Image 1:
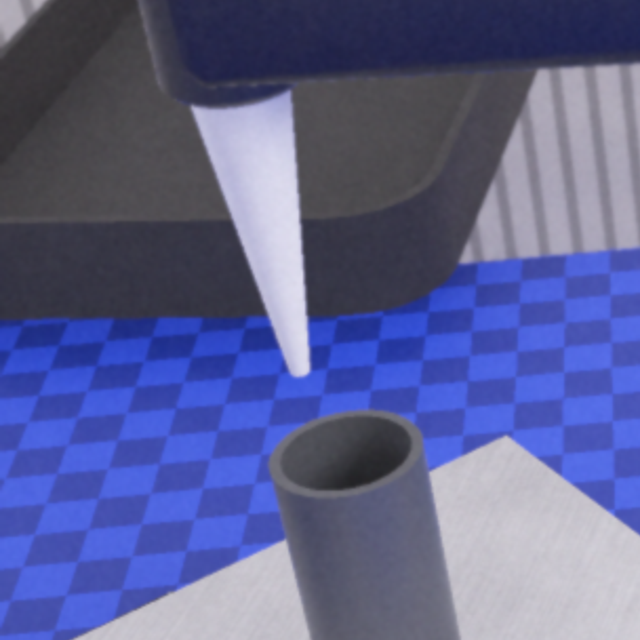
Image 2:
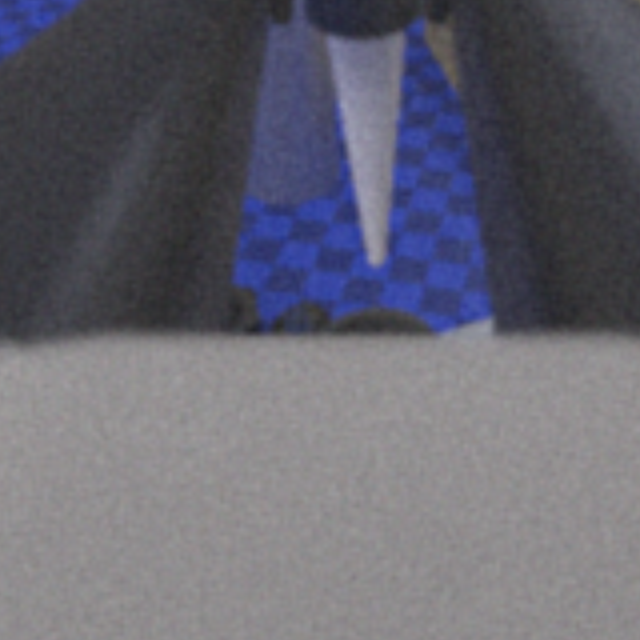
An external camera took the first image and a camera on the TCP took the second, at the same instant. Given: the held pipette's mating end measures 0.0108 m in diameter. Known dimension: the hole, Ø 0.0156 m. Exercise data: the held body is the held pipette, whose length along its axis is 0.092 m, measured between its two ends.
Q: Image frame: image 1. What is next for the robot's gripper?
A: Move the held pipette 3.2 mm right. Then slide it straight in.
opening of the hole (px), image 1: (346, 452)
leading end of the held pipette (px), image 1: (300, 371)
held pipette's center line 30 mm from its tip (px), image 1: (250, 140)
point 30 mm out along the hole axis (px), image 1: (298, 232)
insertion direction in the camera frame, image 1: [0.05, 0.83, 0.55]
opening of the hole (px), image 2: (378, 352)
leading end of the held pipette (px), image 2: (376, 260)
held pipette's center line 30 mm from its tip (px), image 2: (367, 64)
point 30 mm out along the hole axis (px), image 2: (374, 160)
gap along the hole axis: 12.3 mm
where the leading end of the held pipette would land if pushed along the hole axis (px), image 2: (378, 336)
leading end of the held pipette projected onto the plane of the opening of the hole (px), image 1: (319, 457)
